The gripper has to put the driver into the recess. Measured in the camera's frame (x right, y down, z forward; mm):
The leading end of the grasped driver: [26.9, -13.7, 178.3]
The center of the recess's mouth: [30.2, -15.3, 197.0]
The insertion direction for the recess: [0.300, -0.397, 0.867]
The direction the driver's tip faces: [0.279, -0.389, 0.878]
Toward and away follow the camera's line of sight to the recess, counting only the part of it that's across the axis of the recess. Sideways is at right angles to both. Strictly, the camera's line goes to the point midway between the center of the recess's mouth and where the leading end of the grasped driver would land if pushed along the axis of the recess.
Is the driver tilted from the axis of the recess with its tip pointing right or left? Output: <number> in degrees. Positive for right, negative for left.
-1
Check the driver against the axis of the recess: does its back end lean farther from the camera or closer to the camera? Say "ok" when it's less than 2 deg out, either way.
ok
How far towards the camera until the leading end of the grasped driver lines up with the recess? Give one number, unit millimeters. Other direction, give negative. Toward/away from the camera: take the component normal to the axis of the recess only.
-6.7
